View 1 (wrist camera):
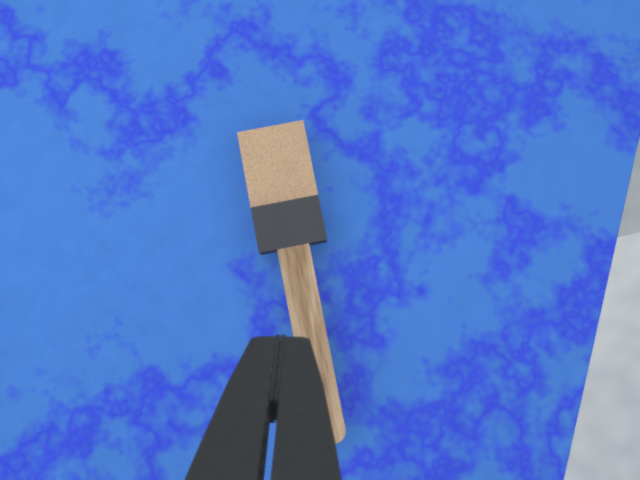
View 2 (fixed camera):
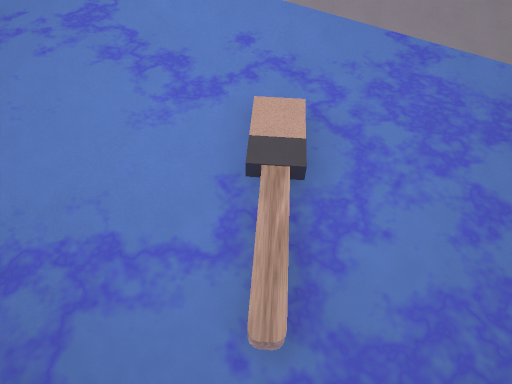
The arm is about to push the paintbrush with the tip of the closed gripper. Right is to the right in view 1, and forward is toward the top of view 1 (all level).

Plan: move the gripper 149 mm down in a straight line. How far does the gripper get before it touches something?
About 122 mm
